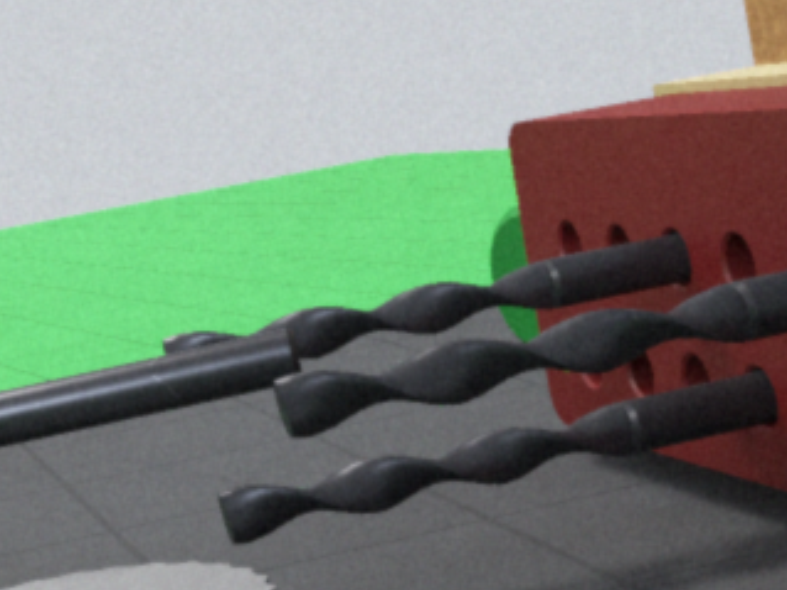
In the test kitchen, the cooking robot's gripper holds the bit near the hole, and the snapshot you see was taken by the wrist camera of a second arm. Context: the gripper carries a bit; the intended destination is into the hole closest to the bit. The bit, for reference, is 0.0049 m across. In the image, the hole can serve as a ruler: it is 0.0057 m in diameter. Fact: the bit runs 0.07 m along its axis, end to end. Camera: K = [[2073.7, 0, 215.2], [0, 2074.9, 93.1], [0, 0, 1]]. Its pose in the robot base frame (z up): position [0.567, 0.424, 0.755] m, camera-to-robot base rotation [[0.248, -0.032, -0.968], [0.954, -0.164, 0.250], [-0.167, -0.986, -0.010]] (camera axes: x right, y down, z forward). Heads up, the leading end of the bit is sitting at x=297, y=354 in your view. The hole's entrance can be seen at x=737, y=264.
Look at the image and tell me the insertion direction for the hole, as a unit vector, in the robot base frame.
[0.00, 1.00, 0.00]
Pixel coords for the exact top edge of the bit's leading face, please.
x=293, y=332
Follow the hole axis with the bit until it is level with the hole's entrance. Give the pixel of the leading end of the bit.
x=736, y=263
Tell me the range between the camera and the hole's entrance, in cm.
20.0 cm
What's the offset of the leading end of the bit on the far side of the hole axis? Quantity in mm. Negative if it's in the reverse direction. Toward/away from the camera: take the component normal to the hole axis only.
0.2
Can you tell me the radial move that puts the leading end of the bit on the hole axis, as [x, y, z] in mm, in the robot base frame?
[0.2, 0.0, -0.1]
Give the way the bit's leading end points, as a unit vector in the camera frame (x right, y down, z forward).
[0.98, -0.22, -0.04]
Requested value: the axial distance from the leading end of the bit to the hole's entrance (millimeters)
43.4
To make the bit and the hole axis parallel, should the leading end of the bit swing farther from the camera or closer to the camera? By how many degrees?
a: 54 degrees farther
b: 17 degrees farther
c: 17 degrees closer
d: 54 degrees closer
b
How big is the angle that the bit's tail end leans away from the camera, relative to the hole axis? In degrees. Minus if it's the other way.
17
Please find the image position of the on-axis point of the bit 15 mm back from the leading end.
x=132, y=390
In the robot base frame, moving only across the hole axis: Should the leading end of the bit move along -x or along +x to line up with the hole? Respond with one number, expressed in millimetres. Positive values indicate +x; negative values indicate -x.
0.2
